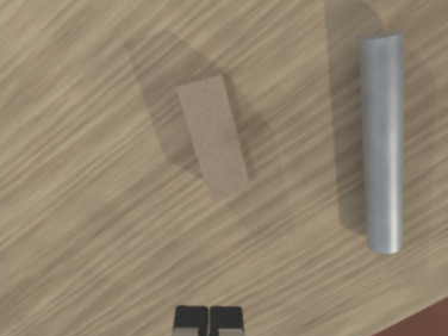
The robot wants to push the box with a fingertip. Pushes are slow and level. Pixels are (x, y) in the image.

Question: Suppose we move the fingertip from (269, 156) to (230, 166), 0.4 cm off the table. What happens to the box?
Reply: It slides, and turns clockwise by about 25° (seen from above).
